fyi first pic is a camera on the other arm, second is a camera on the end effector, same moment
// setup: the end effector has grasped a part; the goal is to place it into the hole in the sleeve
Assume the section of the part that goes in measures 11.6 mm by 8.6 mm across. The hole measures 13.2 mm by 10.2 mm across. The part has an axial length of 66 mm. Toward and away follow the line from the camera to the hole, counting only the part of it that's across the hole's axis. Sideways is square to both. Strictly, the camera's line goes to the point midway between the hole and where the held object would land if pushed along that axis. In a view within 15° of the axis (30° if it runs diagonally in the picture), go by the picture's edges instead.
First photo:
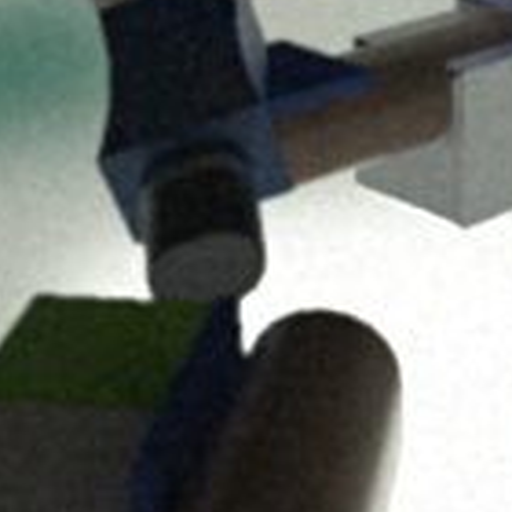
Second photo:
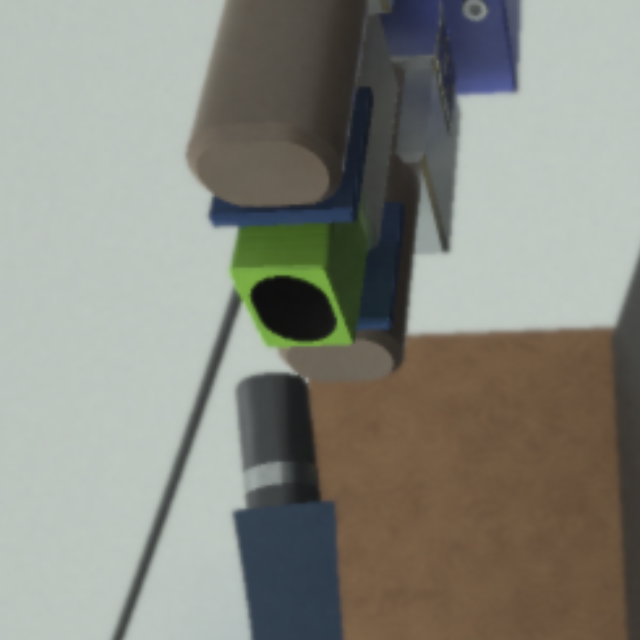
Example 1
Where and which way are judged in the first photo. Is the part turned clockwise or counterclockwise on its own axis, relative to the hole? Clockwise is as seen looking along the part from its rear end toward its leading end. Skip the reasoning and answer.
clockwise
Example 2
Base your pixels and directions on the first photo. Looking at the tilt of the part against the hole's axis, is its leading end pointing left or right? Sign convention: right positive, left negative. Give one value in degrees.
19
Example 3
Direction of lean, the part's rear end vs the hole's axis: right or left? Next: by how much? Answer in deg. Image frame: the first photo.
left, 19°
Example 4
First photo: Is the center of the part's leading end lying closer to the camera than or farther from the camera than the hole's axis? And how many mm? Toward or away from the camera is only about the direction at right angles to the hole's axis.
closer, 1.5 mm
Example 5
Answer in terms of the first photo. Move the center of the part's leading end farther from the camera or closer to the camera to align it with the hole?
farther
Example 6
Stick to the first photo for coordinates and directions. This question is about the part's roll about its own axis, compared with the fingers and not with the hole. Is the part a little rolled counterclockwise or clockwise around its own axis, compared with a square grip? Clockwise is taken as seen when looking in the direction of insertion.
clockwise
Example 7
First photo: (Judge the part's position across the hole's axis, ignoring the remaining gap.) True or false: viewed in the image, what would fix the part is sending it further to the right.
False
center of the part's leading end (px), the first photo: (208, 275)
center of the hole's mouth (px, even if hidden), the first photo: (128, 361)
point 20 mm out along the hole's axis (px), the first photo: (190, 250)
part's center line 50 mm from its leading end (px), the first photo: (182, 30)
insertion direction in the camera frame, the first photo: [-0.07, 0.32, -0.95]
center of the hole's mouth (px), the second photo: (294, 310)
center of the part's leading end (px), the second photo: (272, 389)
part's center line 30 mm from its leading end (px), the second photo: (297, 633)
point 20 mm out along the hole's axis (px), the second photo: (272, 437)
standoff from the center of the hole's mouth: 15.0 mm
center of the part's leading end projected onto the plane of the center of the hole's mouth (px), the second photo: (288, 294)
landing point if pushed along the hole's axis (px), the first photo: (163, 361)
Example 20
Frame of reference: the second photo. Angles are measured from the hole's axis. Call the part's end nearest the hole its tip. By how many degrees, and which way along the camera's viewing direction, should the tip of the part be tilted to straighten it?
13° away from the camera
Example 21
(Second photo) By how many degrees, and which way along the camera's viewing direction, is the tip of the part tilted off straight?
13° toward the camera
